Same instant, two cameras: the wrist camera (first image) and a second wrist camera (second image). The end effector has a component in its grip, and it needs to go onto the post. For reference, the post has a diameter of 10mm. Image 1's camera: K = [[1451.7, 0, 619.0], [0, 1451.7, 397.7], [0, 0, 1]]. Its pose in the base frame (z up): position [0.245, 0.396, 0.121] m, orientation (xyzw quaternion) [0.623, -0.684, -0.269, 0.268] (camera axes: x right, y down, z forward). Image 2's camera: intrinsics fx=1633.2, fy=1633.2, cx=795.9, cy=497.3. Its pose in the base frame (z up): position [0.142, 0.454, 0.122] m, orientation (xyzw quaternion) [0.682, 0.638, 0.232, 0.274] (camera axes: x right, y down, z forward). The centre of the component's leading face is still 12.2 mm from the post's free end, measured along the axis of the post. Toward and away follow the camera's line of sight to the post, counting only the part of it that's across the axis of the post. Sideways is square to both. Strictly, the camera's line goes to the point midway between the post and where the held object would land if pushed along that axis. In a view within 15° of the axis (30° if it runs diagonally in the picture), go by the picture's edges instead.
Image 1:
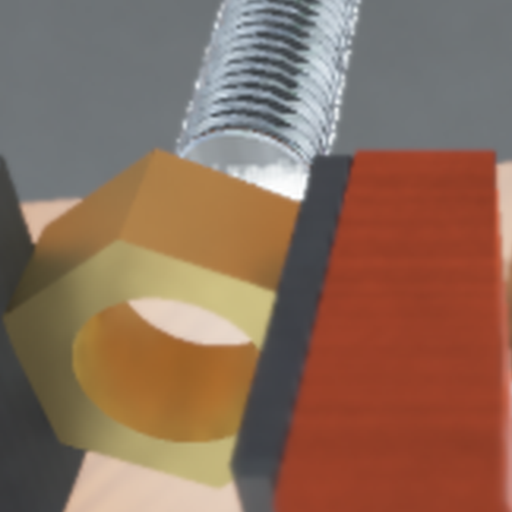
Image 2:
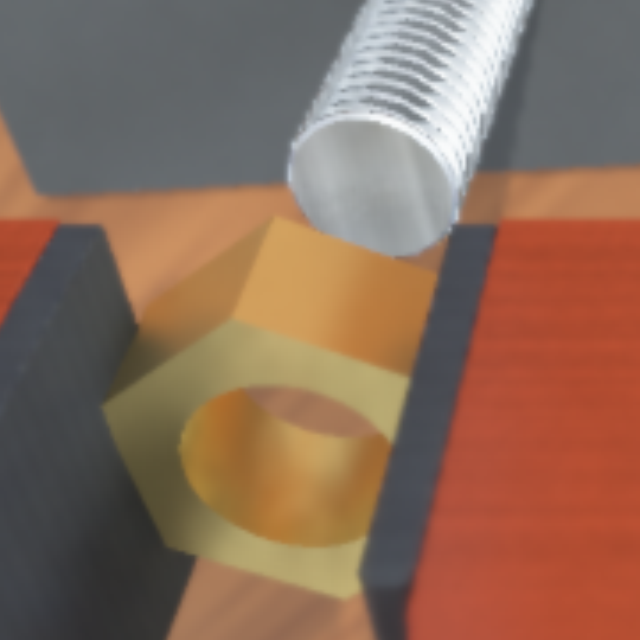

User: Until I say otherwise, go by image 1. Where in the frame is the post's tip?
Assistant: (244, 192)
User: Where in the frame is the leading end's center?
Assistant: (204, 277)
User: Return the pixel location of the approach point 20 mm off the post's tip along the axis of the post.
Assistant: (191, 405)
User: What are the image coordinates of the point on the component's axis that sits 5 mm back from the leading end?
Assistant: (186, 332)
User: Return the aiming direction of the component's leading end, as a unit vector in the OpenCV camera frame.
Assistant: [0.00, -0.69, 0.73]
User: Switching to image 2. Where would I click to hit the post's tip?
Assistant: (372, 190)
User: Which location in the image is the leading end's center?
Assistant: (329, 360)
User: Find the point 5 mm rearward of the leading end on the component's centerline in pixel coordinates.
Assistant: (308, 422)
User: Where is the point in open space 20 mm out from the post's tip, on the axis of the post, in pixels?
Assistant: (278, 412)
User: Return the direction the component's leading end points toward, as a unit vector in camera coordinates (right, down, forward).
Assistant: [0.00, -0.69, 0.73]
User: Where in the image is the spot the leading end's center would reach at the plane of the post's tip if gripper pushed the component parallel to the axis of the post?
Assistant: (380, 233)
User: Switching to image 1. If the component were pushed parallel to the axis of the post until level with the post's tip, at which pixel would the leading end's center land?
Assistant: (236, 157)
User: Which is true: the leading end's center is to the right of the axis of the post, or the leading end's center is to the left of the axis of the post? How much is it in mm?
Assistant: left, 1.0 mm
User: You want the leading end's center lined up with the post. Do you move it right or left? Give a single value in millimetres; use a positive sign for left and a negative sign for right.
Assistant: -1.0
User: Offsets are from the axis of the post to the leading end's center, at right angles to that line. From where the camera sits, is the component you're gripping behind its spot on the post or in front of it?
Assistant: In front
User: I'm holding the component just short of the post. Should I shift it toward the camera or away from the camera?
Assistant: I should shift it away from the camera.
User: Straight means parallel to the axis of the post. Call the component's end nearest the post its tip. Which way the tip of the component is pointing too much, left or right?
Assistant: It points too much to the right.
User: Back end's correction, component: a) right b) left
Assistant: a
